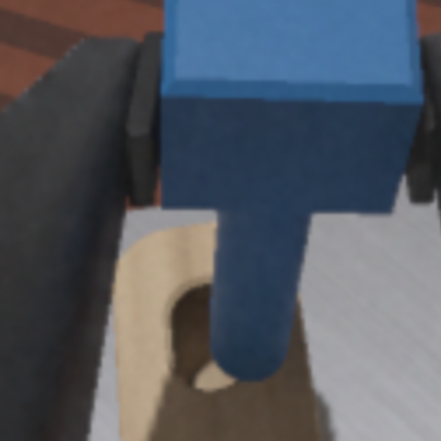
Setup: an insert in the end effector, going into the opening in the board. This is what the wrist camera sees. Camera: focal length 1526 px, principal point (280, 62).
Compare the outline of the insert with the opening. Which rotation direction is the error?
Clockwise

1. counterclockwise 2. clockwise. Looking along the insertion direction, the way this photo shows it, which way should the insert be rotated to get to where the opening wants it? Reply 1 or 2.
1

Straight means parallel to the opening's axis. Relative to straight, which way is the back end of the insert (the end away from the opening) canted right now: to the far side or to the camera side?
Camera side

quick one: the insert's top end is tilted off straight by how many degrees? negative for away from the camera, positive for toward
+11°

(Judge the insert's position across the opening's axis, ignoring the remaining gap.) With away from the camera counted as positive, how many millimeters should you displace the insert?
1 mm

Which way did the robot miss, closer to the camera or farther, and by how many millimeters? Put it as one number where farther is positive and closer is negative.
-1 mm

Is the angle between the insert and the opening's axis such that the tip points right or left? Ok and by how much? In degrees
left, 7°

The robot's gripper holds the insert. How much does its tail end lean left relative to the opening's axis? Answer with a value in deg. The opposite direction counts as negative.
-7
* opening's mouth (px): (209, 331)
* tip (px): (248, 323)
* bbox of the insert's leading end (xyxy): [209, 267, 287, 381]
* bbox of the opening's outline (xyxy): [169, 280, 250, 385]
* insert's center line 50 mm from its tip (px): (279, 88)
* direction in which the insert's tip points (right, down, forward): [-0.07, 0.55, 0.83]
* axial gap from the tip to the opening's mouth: 2 mm
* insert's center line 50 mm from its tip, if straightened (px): (198, 17)
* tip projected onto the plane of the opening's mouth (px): (250, 330)
